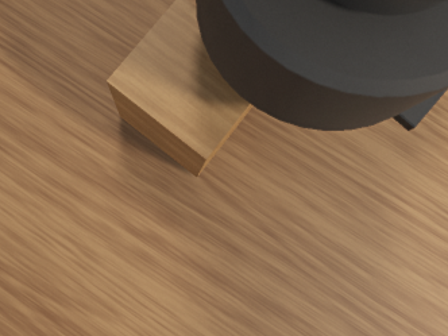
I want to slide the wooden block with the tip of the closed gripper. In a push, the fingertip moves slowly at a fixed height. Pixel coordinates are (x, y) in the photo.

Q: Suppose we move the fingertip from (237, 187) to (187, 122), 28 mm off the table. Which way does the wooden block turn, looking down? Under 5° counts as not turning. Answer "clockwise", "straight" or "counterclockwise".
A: clockwise
